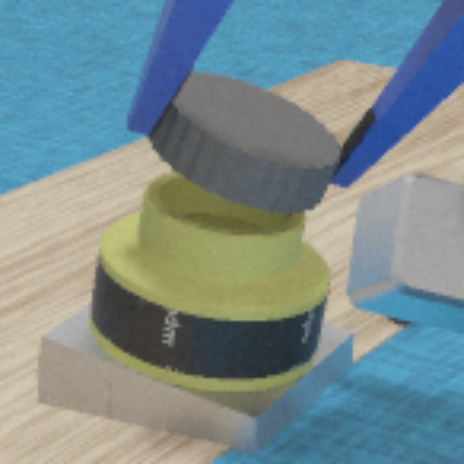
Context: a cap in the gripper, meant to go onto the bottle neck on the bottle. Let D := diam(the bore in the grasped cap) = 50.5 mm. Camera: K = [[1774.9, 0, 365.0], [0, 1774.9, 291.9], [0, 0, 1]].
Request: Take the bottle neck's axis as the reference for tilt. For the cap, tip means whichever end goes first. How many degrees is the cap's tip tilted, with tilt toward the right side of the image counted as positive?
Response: -12°
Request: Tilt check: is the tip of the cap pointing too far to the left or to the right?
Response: left
